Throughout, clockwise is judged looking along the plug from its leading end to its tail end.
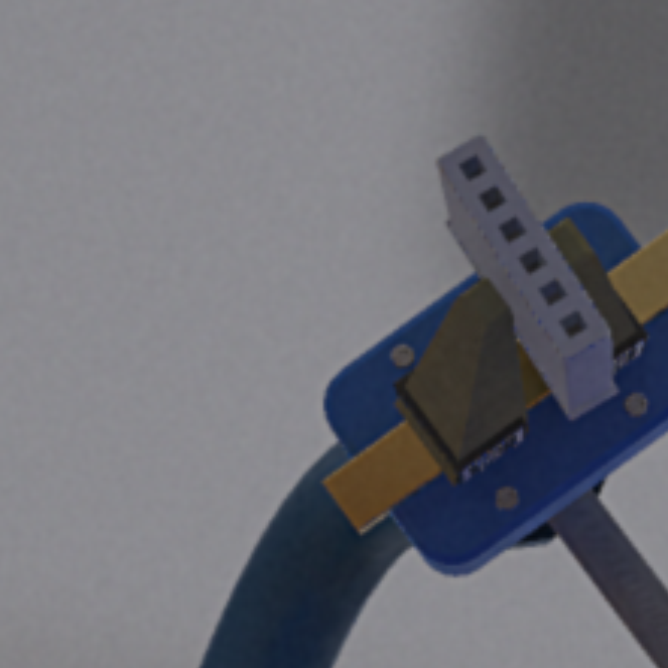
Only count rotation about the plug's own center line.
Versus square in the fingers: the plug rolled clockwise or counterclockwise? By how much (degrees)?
5° clockwise
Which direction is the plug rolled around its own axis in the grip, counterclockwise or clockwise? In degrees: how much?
5° clockwise
